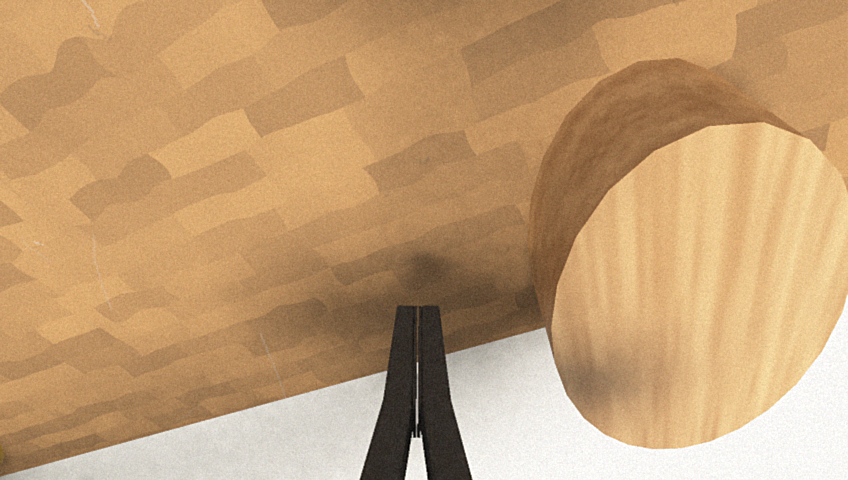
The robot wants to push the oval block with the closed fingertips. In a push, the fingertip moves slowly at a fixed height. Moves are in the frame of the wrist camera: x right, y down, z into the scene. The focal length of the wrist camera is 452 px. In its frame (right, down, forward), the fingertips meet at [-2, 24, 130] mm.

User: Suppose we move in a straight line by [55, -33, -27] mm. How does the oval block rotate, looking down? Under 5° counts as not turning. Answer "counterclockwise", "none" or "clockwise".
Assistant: clockwise

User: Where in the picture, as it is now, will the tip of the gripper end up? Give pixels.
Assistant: [657, 203]

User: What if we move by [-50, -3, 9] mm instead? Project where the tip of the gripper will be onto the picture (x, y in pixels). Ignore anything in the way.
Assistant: [255, 309]

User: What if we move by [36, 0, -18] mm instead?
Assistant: [561, 337]

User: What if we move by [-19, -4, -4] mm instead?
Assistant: [351, 312]

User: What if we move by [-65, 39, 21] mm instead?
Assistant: [223, 428]
